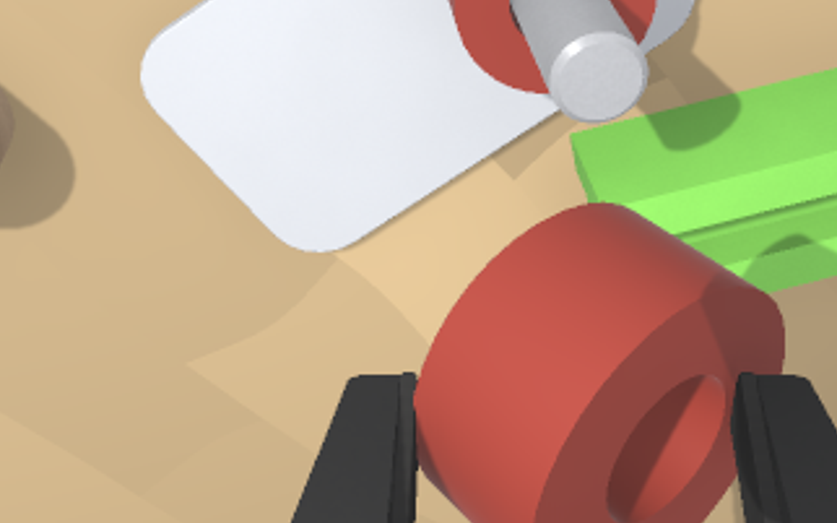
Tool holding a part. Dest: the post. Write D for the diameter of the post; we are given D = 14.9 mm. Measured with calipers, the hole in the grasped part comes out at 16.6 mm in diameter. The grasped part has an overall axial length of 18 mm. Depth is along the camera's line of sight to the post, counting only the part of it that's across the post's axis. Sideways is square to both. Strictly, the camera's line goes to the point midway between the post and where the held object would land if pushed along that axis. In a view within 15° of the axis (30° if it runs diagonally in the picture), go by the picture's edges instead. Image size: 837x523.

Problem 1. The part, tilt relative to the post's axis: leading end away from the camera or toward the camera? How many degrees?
Toward, 14 deg

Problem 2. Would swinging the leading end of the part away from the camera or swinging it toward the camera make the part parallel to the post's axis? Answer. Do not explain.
Away

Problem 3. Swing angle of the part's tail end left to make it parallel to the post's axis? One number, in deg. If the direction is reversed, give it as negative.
28

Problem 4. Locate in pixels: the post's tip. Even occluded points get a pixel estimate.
(600, 82)

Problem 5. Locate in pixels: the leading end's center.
(543, 350)

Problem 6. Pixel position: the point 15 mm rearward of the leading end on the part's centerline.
(646, 432)

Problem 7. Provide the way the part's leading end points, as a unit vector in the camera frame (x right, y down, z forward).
[-0.64, -0.39, 0.66]

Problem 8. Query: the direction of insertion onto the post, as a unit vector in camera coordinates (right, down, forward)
[-0.15, -0.46, 0.88]

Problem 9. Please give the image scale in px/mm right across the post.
6.9

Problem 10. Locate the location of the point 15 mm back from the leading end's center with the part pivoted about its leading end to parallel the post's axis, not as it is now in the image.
(574, 453)

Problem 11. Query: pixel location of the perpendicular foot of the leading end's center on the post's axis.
(712, 288)

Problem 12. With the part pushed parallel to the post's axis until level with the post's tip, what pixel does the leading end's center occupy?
(478, 127)
